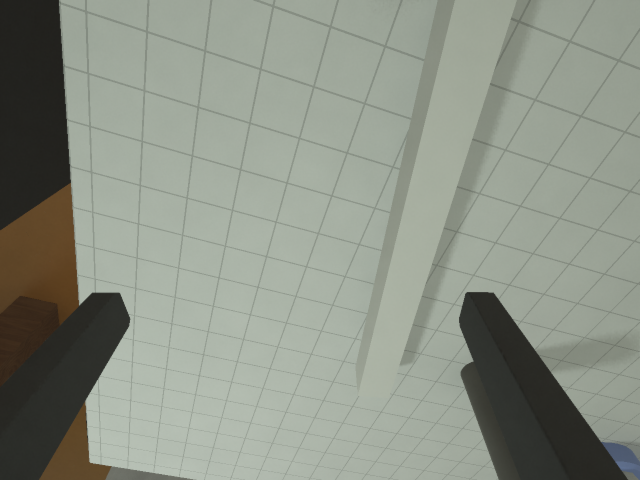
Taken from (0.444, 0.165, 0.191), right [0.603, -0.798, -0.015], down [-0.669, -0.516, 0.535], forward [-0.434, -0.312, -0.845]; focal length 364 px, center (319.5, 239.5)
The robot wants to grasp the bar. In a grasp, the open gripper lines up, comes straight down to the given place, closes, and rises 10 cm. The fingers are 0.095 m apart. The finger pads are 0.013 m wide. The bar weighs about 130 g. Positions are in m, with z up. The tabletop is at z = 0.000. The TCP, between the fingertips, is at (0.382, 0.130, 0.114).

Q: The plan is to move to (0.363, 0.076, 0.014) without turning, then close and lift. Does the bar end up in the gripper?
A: Yes

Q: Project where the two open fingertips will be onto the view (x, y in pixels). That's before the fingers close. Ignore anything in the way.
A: (281, 249) and (444, 249)

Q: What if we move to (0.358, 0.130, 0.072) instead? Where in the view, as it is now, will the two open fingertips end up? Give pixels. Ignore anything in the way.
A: (151, 270) and (383, 270)

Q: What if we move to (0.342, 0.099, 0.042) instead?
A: (216, 283) and (397, 283)

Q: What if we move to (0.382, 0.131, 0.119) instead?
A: (110, 317) and (464, 317)

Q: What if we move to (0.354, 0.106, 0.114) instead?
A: (162, 387) and (445, 388)

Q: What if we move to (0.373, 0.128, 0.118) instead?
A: (114, 337) and (446, 337)
